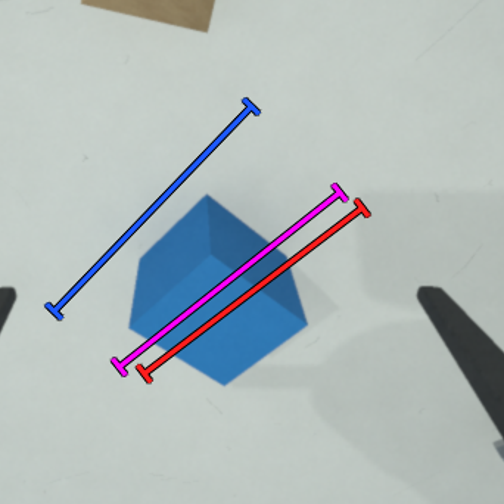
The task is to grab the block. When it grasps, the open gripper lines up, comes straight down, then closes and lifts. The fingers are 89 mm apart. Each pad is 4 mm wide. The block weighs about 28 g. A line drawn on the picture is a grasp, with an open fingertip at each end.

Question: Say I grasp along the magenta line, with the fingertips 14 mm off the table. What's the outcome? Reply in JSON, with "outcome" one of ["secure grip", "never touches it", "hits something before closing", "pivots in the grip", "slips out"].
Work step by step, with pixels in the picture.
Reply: Open fingertips: (119, 367) and (339, 192)
Way in: clear.
The fingers overlap it by 15 mm from their tips.
Width at the pads: 31 mm
Once gripped, the pads press on it head-on.
Weight: about 28 g
Center of mass: (215, 288), 1 mm horizontally from the middle of where it's gripped
The pads can hold that.
Answer: {"outcome": "secure grip"}
